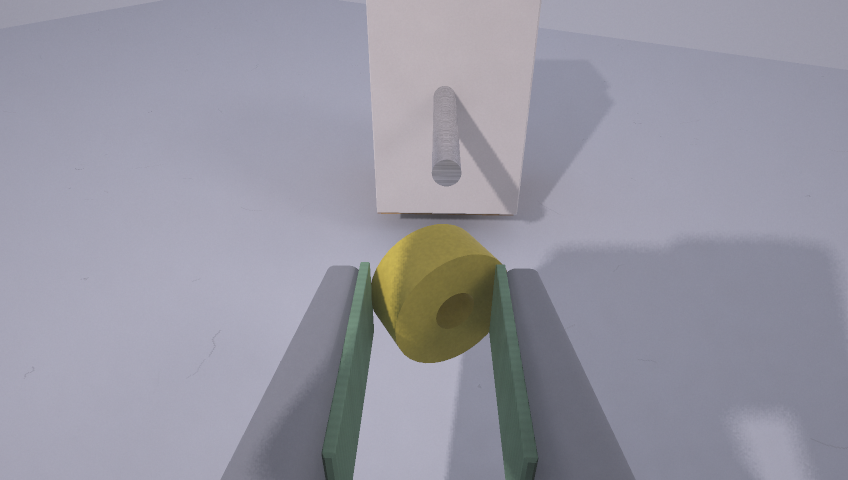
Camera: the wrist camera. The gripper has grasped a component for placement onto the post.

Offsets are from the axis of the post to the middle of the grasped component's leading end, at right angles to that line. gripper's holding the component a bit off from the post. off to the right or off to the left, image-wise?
to the left

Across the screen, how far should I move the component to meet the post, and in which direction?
4 mm to the right

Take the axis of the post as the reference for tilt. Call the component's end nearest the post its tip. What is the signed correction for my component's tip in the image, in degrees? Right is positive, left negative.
30°

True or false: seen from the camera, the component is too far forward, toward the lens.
False
